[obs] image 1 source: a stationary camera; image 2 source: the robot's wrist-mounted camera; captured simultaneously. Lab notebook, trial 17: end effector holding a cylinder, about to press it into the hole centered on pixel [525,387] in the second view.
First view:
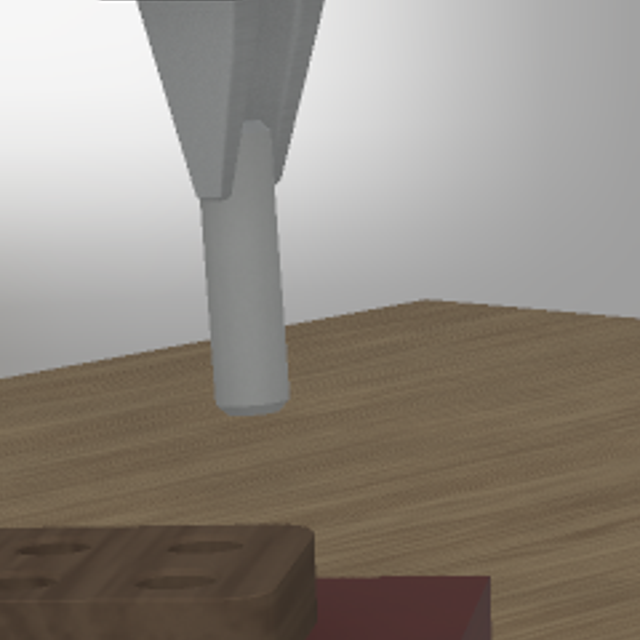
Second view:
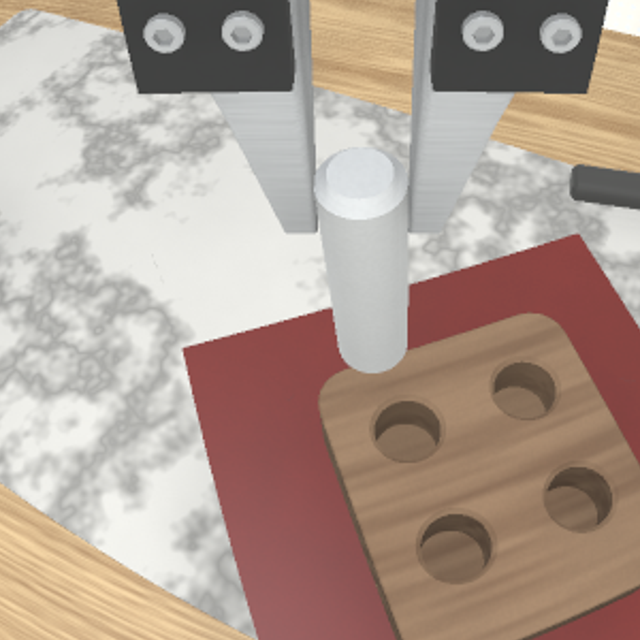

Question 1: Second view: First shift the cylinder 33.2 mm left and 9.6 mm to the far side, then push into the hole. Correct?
Not yet. That move goes the wrong way. Swing the cylinder's back end 3° to the far side, pivoting on its tip. Shift the cylinder 33.2 mm right and 9.6 mm to the far side. Then slide it straight in.
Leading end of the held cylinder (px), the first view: (253, 412)
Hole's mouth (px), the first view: (175, 578)
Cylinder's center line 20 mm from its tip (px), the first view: (245, 302)
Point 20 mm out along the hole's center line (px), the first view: (170, 466)
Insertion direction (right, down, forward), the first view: [0.07, 0.96, 0.27]
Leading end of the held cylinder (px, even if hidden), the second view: (373, 346)
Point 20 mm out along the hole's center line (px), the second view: (541, 342)
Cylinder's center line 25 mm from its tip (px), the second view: (368, 278)
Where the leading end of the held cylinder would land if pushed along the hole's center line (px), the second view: (373, 399)
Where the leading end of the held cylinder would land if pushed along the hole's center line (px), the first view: (258, 537)
